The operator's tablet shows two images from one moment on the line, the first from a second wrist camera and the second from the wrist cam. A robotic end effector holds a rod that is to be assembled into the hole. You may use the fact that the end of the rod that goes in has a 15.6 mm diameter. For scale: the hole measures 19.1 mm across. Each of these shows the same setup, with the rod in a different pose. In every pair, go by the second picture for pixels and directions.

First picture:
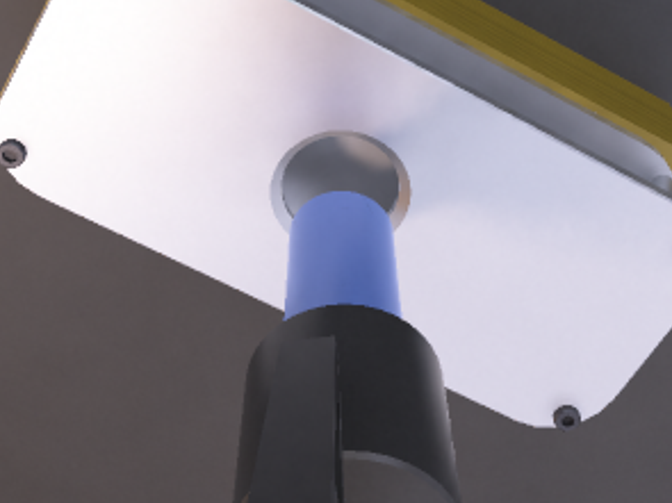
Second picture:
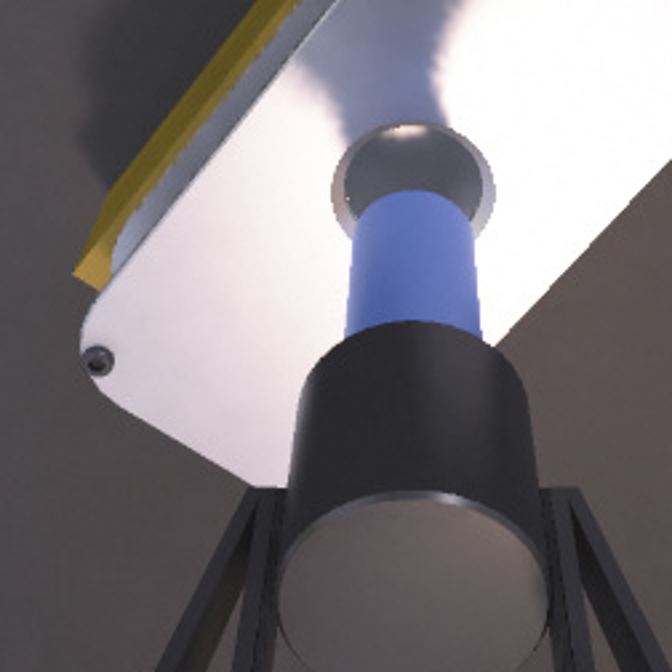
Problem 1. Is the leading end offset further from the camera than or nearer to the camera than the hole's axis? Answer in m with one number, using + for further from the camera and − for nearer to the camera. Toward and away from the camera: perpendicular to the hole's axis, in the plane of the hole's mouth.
0.0000

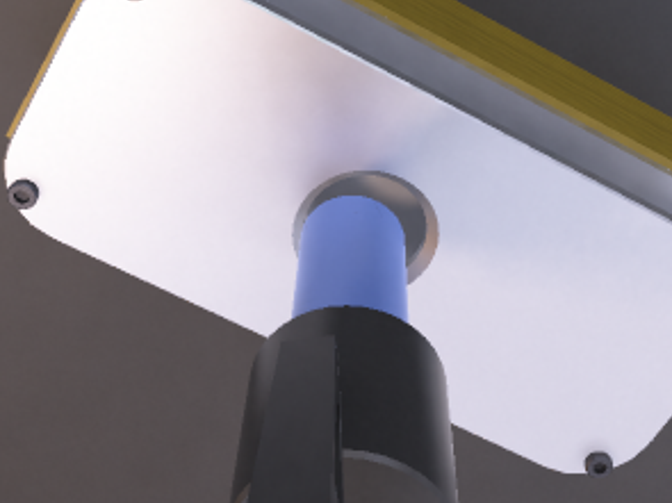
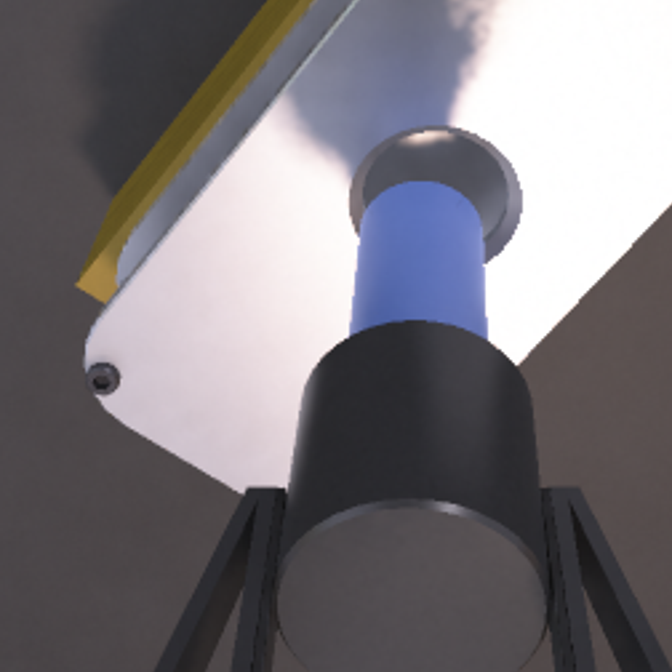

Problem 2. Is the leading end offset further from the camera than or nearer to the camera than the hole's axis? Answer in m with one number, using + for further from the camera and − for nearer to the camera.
0.0018

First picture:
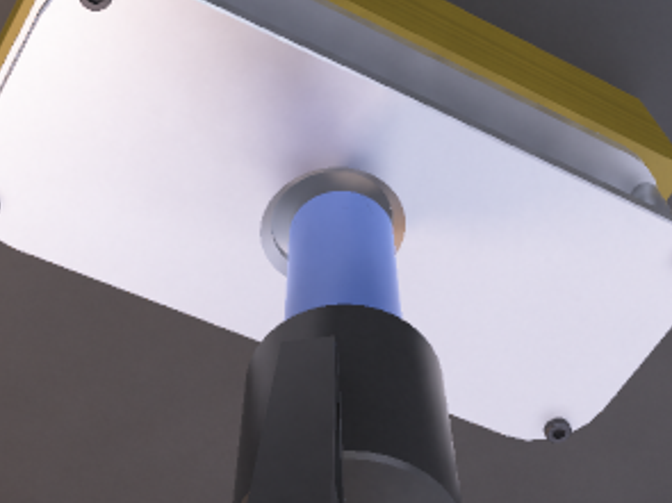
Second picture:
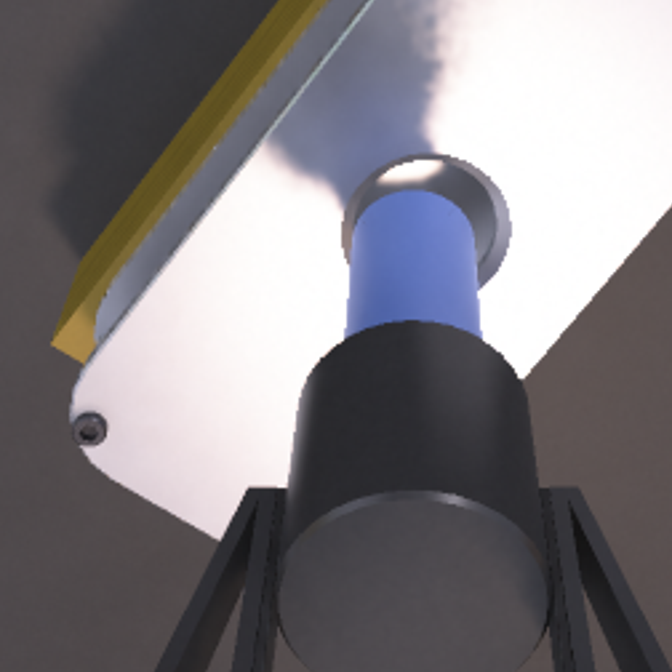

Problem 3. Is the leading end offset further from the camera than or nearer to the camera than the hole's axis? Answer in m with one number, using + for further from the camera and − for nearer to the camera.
-0.0015

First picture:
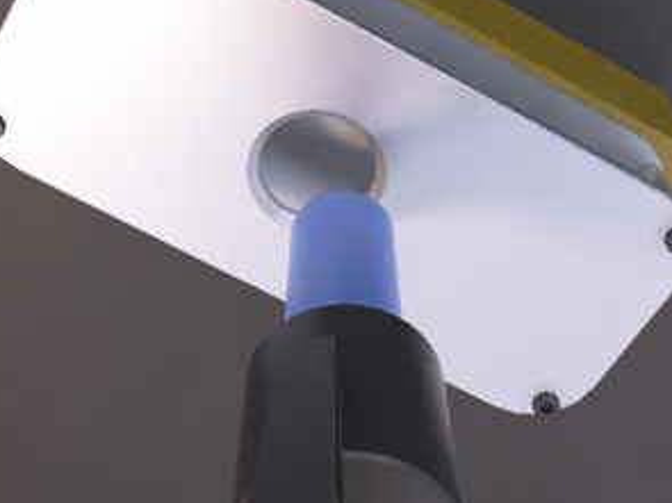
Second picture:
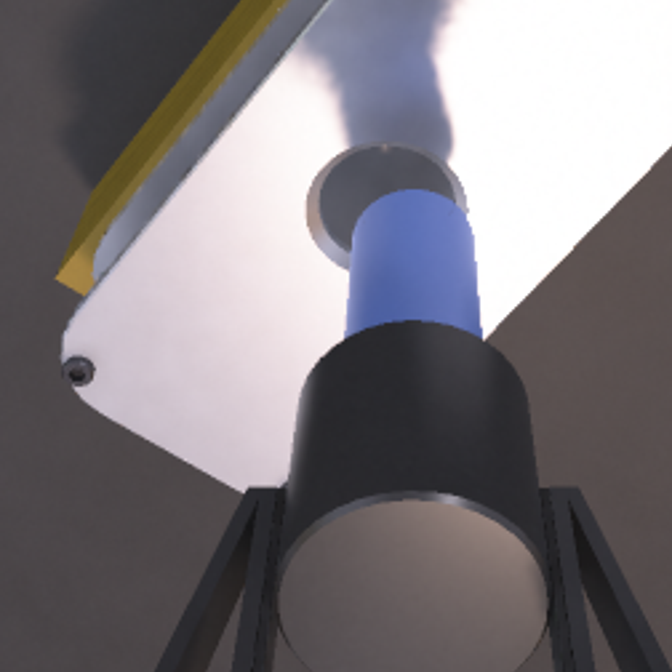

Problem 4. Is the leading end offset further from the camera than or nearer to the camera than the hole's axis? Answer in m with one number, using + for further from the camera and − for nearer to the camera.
-0.0041

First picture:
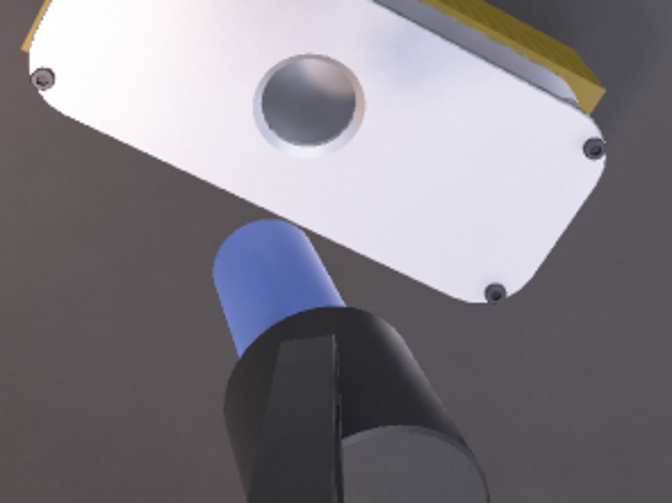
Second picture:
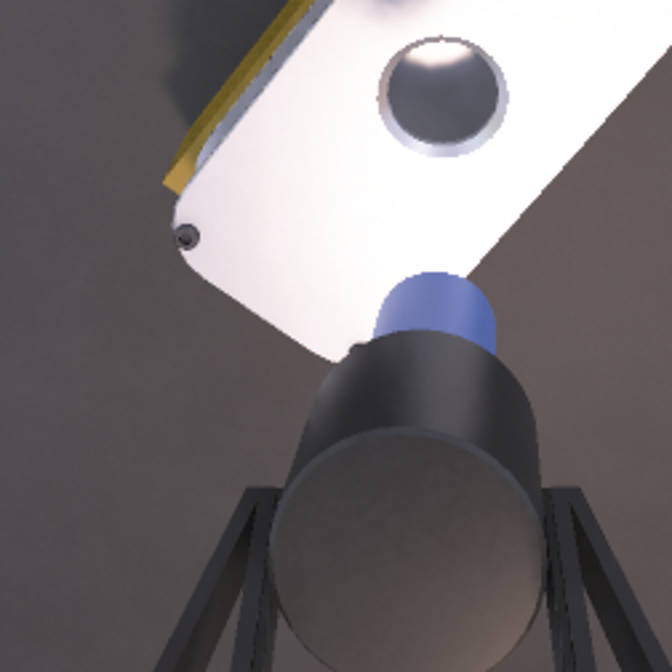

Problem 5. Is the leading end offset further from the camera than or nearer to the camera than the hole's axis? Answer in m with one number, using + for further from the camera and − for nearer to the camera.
0.0095
